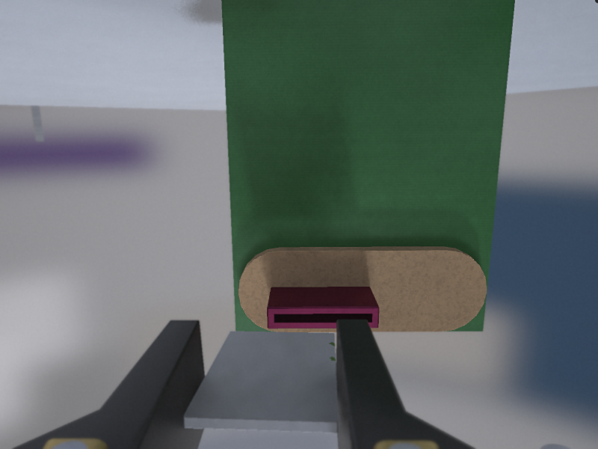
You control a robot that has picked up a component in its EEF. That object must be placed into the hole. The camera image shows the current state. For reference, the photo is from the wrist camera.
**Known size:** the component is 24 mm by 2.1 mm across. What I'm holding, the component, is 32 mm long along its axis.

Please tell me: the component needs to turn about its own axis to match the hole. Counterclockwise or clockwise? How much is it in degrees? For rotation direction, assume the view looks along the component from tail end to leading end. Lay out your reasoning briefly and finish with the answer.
Across its leading end, its midline runs from (230, 334) to (334, 336)
Matched to the hole, that would run from (230, 334) to (334, 337)
So it's rolled about 0°
So: 0°

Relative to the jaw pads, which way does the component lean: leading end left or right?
right

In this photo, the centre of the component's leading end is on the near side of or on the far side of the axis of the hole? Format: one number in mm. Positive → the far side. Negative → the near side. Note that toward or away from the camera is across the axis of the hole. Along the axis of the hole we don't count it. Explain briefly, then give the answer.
Leading end at (282, 335), hole at (323, 318)
Gap along the axis ≈ 7.6 mm
Pushed straight in, it lands at (283, 321)
Its miss has a component of 2.6 px to the far side
Scale that way ≈ 3.75 px/mm
Offset = 2.6 / 3.75 = 0.7 mm
So: 0.7

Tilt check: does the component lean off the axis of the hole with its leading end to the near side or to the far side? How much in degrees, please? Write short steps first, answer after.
Leading end at (282, 335)
30 mm back along its center line: (261, 417)
If it were straight, that would be at (273, 426)
The difference has a component of 8.8 px to the near side
At about 5.51 px/mm, that's 8.8 / 5.51 = 1.6 mm
Its tail end leans asin(1.6 / 30) = 3° that way, so its leading end points to the far side
So: far side, 3°

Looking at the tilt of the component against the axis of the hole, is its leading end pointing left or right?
right
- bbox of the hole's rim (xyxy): [273, 313, 372, 323]
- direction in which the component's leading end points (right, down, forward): [0.07, -0.16, 0.98]
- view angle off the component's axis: 25°
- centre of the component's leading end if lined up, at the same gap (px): (324, 332)
